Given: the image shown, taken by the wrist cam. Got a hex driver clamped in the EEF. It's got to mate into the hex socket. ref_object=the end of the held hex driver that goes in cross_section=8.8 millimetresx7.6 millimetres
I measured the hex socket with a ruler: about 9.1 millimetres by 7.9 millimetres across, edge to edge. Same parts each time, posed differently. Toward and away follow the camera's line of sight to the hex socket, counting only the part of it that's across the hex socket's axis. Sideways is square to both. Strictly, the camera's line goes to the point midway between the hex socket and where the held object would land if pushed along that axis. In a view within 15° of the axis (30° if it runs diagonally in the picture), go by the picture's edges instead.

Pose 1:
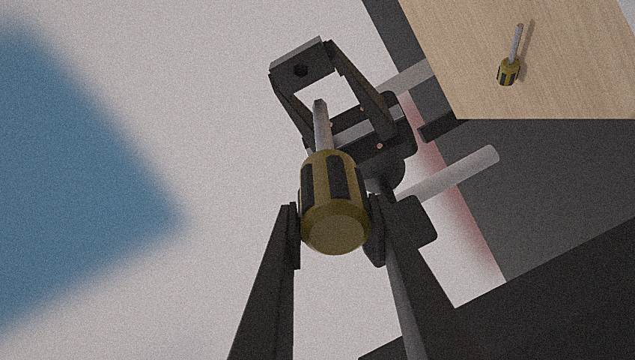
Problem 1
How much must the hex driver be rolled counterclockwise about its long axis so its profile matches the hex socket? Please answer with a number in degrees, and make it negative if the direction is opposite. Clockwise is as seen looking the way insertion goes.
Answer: 13

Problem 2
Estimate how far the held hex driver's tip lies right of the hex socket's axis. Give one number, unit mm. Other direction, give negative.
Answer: 10.0

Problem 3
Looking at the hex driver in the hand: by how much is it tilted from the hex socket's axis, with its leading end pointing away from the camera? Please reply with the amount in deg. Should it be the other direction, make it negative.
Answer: -2

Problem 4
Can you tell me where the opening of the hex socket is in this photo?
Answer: (301, 70)

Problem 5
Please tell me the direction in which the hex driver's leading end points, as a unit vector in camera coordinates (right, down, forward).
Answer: [-0.06, -0.57, 0.82]

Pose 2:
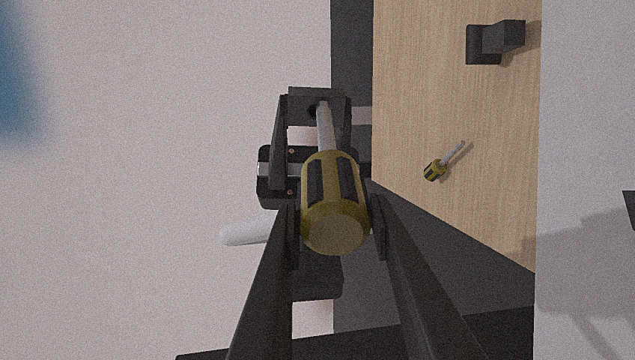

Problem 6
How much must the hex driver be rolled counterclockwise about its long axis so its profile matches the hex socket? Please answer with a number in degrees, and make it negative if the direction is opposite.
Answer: -1

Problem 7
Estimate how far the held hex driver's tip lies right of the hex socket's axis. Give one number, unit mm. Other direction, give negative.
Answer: 5.0

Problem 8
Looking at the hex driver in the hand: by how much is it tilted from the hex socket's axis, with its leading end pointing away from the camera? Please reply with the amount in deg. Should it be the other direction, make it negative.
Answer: -1

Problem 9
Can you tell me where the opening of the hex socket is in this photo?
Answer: (315, 111)

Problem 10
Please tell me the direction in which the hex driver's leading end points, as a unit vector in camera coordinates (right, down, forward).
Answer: [-0.04, -0.56, 0.83]

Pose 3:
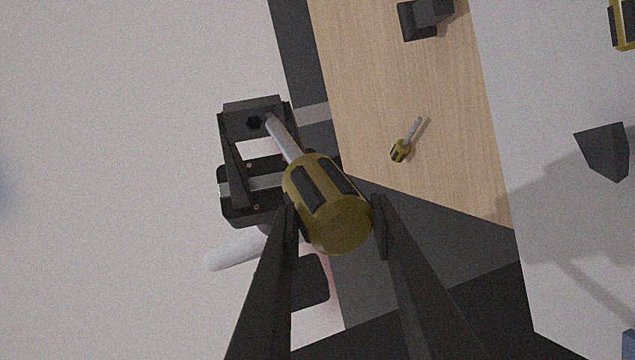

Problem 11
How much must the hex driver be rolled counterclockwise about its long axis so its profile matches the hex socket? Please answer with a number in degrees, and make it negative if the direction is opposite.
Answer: 2

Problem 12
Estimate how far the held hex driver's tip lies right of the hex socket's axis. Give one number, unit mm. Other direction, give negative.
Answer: 8.5

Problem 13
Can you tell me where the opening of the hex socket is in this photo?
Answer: (254, 123)

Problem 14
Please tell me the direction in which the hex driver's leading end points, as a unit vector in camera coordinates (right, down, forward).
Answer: [-0.35, -0.49, 0.80]

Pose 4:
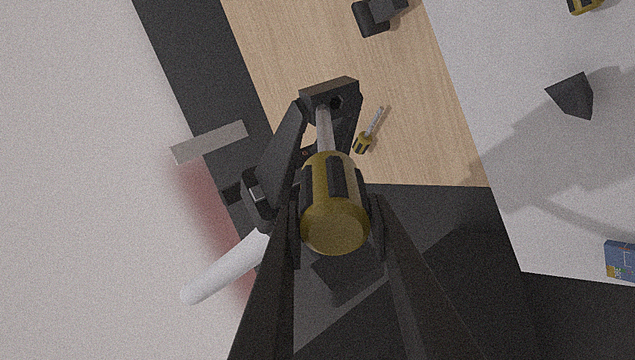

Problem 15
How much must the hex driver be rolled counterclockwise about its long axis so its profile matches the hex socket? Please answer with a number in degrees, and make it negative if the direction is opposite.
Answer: -9

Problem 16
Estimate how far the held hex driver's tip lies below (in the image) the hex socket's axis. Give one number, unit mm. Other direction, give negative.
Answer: 7.3

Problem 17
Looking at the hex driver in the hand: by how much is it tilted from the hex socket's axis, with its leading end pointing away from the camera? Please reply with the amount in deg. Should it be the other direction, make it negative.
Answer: 22

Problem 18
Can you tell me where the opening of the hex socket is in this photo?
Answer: (336, 103)

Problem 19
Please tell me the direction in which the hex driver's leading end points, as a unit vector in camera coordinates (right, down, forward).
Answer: [-0.04, -0.55, 0.84]

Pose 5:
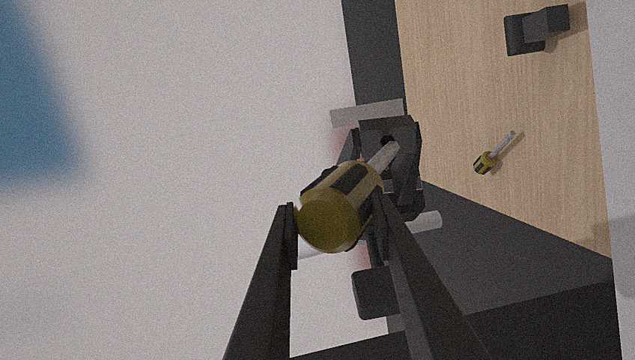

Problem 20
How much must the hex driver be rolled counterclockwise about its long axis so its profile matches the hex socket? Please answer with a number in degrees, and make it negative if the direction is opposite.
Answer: 0

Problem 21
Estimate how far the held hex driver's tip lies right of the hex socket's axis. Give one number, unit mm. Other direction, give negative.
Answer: 1.7

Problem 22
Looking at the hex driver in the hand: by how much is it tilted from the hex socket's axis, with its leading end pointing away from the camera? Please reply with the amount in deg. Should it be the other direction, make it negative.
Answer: 22

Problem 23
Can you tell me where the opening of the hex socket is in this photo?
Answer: (387, 141)

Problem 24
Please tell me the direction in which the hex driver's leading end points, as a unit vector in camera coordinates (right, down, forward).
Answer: [0.38, -0.33, 0.87]

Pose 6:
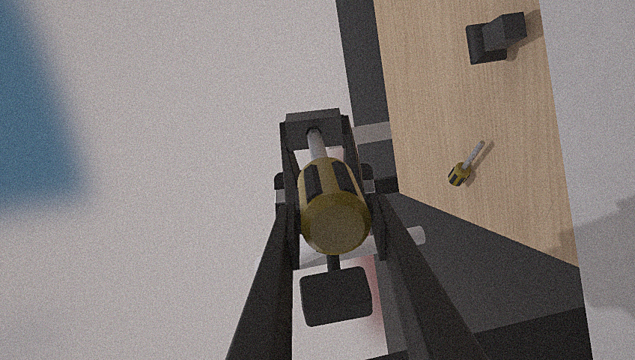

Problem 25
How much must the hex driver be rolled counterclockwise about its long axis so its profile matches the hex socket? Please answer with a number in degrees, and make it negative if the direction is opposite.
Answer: 6

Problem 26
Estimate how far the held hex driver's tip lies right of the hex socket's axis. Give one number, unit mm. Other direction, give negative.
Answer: 0.0

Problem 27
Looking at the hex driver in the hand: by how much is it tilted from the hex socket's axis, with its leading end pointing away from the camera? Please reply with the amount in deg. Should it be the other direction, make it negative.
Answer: 5

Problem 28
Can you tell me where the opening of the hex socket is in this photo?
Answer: (313, 133)

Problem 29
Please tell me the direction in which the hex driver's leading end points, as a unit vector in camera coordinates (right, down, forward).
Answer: [-0.09, -0.41, 0.91]

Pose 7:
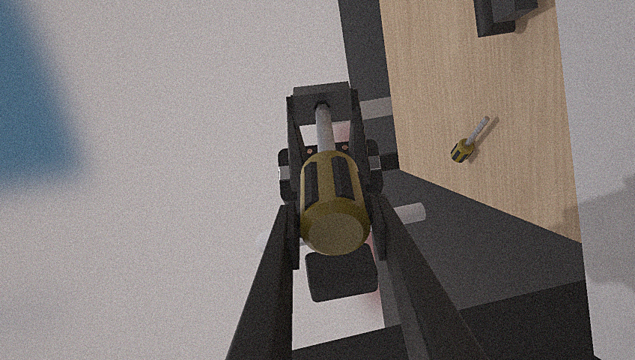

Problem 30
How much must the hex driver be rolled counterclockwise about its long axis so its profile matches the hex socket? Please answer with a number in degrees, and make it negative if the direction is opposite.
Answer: 0

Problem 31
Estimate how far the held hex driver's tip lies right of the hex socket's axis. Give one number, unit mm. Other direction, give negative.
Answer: 0.0

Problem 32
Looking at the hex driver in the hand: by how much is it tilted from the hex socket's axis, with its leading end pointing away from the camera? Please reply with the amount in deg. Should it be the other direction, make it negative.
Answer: 0

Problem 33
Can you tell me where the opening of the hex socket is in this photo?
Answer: (322, 108)

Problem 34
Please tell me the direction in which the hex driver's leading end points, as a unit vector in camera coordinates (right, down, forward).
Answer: [-0.04, -0.55, 0.84]
